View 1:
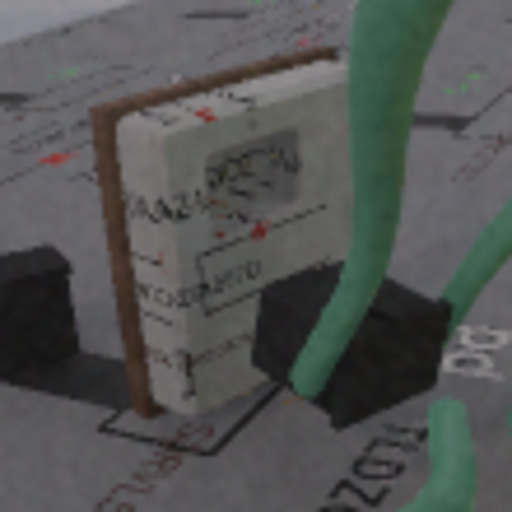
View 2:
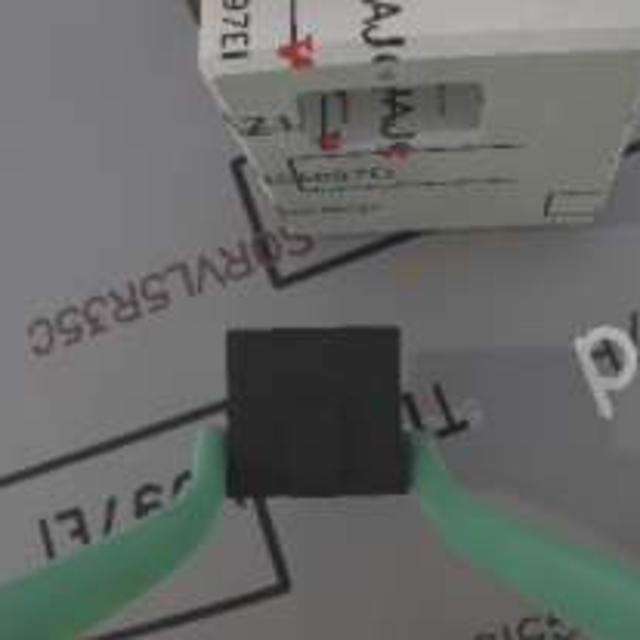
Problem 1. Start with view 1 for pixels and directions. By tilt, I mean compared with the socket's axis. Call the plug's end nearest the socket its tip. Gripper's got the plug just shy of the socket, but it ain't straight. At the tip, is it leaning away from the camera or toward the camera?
Toward
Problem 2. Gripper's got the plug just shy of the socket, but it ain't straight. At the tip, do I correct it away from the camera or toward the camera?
Away
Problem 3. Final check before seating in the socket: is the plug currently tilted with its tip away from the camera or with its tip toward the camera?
It is tilted with its tip 5° toward the camera.
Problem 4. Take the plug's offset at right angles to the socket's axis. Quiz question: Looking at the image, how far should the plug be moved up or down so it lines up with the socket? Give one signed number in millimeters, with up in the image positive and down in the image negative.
+18.0 mm
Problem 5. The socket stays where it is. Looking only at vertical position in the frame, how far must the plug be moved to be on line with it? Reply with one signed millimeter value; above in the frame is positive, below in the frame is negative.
+18.0 mm
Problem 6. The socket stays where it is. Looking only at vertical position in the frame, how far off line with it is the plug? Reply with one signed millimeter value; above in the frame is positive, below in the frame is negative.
-18.0 mm
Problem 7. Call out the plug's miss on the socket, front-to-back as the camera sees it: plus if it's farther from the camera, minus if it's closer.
-2.9 mm
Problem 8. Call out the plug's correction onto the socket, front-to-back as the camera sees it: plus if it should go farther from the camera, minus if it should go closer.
+2.9 mm
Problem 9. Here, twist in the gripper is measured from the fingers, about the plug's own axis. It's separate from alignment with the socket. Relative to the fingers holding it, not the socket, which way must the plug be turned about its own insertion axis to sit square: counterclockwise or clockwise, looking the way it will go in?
Clockwise
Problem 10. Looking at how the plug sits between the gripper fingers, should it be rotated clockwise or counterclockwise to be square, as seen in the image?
Clockwise
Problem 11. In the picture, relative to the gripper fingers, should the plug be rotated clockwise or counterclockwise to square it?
It should be rotated clockwise.
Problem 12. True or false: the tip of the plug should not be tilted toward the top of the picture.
True
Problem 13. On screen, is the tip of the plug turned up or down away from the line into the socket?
up
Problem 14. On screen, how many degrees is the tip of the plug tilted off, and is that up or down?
9°, up
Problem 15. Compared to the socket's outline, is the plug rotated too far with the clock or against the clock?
with
